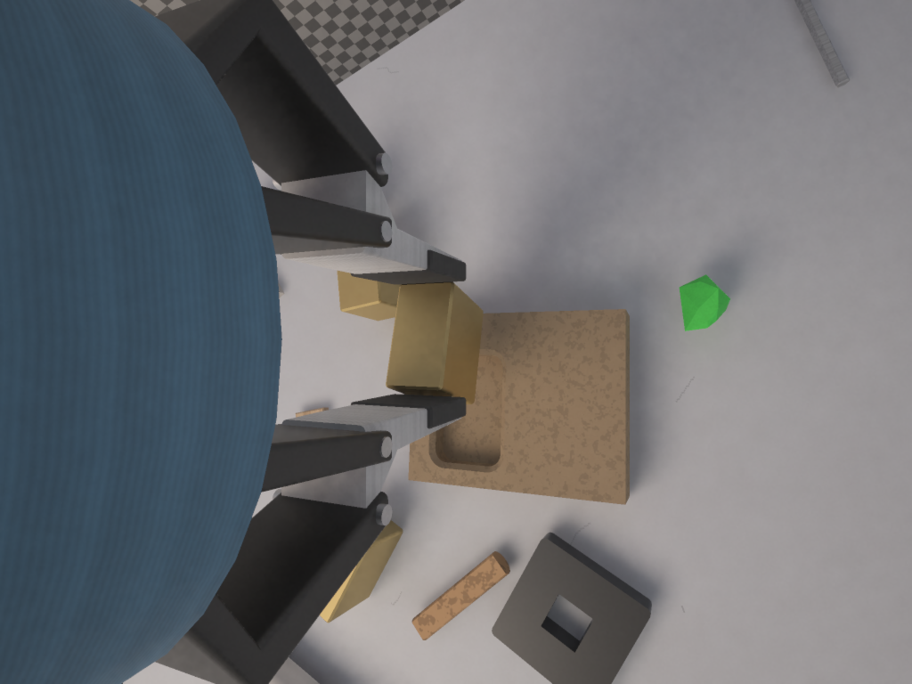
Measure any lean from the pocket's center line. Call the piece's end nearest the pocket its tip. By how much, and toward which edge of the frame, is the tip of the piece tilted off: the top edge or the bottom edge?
9° toward the bottom edge

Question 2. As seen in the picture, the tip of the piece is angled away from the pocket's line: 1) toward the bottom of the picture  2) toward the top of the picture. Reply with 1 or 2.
1

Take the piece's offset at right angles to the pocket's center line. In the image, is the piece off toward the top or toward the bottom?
Top

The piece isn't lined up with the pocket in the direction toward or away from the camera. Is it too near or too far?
Too far

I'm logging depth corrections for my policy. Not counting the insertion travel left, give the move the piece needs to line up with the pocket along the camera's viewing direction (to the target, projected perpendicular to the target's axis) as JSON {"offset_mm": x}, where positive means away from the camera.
{"offset_mm": -0.9}
